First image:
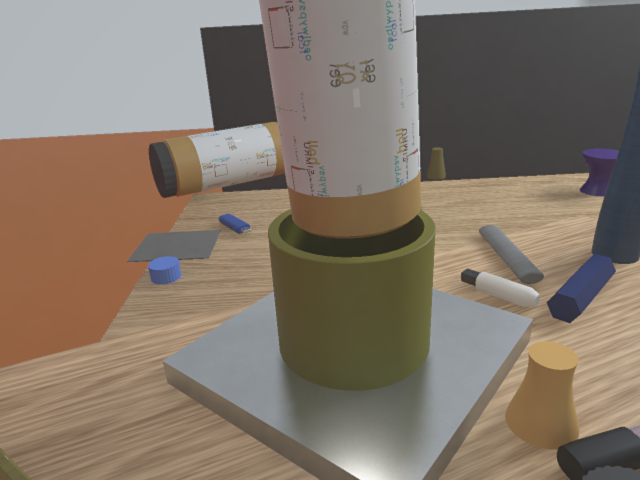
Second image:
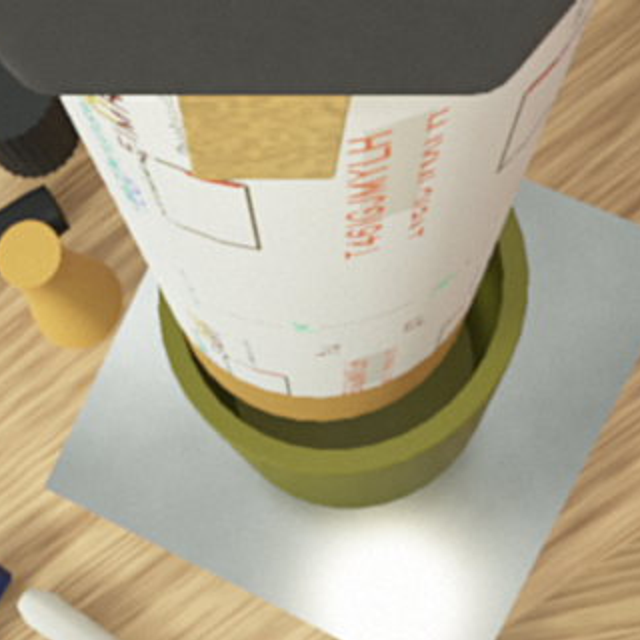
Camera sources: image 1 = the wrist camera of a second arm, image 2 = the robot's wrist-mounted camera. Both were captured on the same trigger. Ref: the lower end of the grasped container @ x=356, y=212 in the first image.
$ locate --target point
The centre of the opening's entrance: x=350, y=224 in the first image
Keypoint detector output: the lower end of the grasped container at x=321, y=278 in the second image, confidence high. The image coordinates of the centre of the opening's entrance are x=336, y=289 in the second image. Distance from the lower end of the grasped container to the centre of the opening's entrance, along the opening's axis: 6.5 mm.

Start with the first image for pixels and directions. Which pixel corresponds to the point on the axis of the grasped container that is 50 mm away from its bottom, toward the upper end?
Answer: x=346, y=105
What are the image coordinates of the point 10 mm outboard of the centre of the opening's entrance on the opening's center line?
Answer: x=350, y=205
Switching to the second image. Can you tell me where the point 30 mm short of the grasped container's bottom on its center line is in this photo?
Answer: x=318, y=204
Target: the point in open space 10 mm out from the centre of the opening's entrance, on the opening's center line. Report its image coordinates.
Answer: x=333, y=270
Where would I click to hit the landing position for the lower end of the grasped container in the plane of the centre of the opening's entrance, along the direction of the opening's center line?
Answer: x=324, y=290
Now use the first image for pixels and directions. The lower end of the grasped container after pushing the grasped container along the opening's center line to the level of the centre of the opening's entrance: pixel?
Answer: x=356, y=224
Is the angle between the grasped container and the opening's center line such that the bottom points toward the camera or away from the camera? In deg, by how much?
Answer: Away, 1.1°
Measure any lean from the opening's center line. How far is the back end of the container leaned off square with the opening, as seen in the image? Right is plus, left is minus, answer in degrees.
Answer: -3.7°
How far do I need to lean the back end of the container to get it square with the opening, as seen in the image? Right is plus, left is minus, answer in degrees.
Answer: 3.7°
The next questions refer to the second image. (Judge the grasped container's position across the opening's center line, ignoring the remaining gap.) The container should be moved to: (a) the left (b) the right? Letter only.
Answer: b
